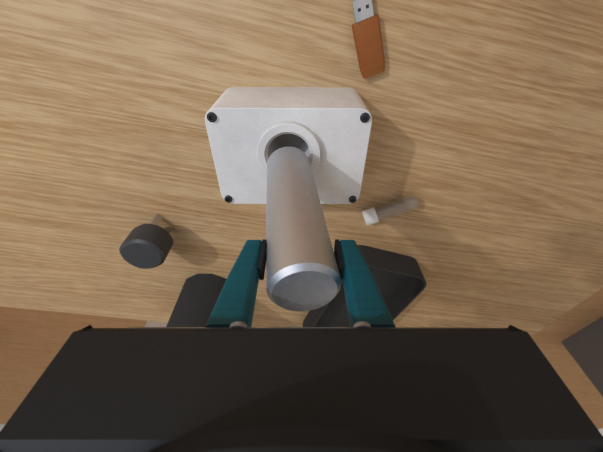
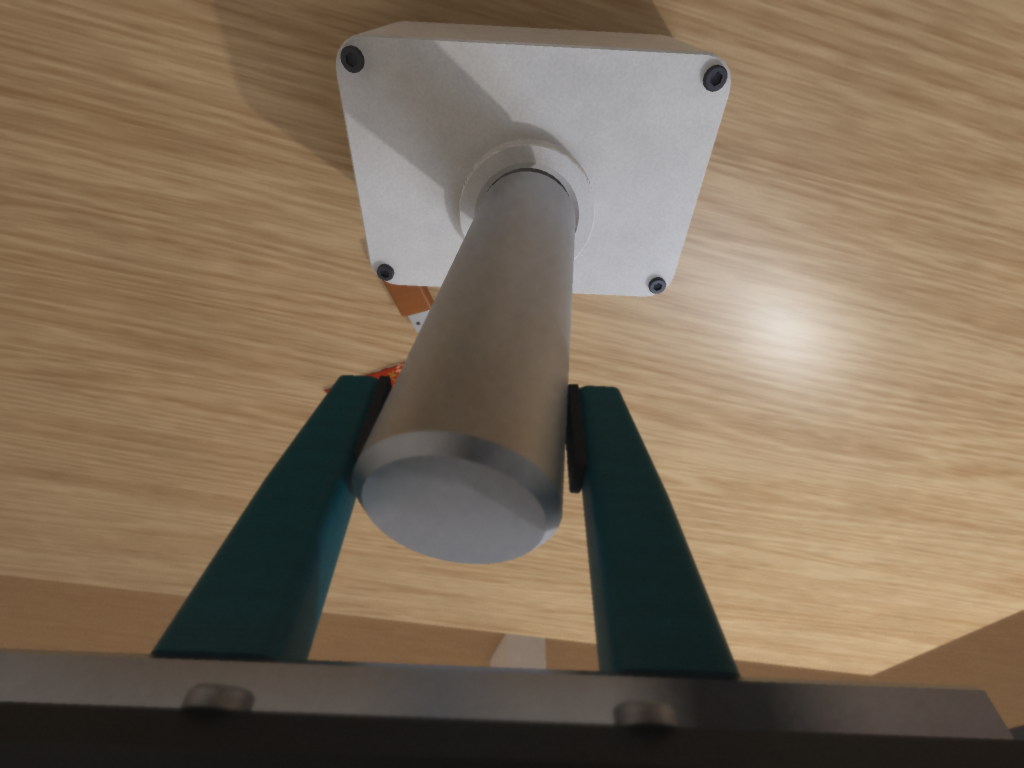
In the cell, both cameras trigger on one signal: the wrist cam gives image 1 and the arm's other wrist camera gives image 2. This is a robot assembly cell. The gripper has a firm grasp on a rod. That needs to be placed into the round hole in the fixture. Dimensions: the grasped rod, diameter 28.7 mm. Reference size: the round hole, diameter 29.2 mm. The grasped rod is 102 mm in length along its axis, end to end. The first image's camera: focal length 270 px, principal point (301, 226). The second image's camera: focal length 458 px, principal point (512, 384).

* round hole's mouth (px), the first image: (288, 155)
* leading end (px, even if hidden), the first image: (288, 165)
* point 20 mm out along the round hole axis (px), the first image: (287, 169)
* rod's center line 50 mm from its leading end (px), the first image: (294, 210)
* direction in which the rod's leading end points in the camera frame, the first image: [-0.10, -0.64, 0.76]
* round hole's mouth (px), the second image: (526, 218)
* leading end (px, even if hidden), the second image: (527, 220)
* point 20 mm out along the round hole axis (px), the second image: (526, 245)
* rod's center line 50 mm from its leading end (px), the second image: (505, 308)
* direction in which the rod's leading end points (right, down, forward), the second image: [0.12, -0.65, 0.75]
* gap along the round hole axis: 8.9 mm
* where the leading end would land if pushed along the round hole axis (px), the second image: (527, 208)
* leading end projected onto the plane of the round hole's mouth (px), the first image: (288, 159)

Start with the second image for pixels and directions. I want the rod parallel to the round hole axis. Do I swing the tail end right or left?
right

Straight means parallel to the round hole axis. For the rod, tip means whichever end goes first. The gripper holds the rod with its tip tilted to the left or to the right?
The tip is tilted to the right.

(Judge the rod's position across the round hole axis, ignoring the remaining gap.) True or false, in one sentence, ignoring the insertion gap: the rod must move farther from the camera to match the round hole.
True, it must move farther from the camera.

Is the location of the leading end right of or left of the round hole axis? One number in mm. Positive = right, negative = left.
0.3

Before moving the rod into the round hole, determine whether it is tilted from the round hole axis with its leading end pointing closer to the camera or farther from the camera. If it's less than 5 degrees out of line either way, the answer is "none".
none

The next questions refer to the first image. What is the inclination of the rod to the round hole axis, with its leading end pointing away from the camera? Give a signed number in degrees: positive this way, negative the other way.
1
